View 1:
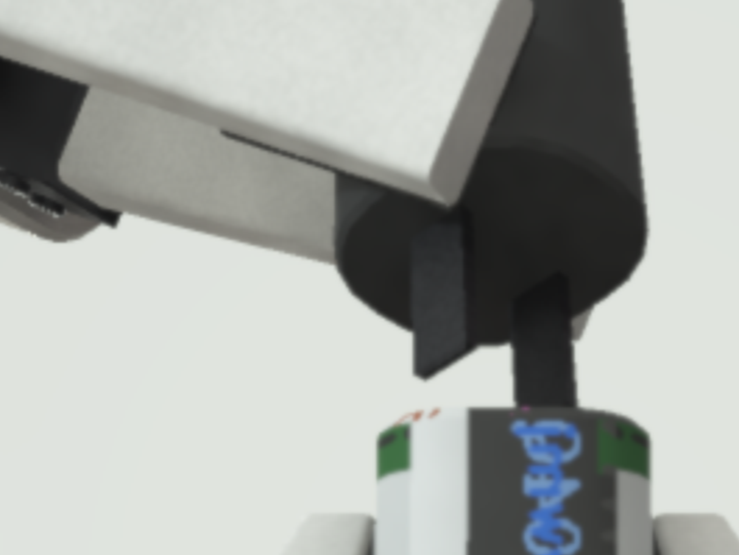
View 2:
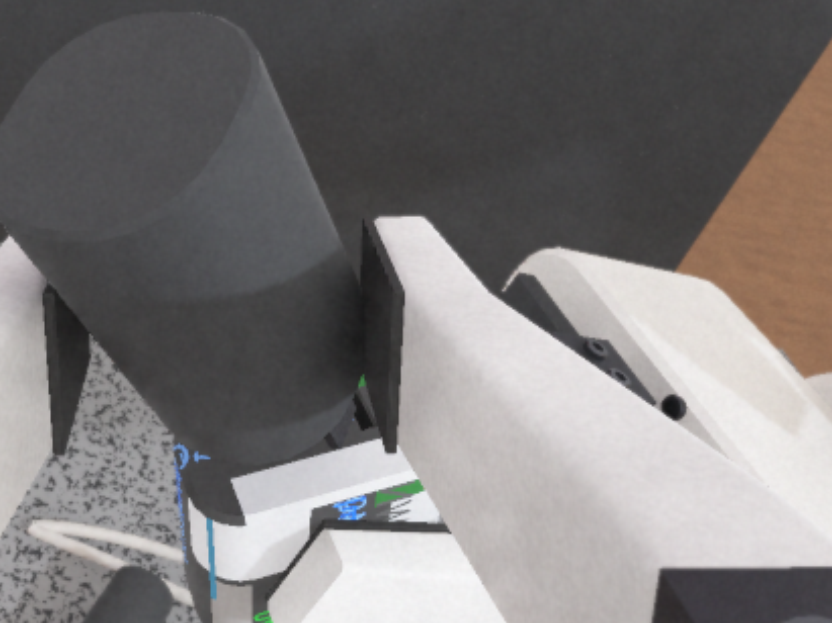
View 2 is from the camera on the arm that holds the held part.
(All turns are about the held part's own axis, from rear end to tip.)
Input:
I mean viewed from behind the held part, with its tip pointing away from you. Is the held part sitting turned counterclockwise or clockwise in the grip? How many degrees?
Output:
clockwise, 24.4°

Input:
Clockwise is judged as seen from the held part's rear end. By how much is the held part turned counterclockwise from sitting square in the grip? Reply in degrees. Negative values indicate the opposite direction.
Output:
-24.4
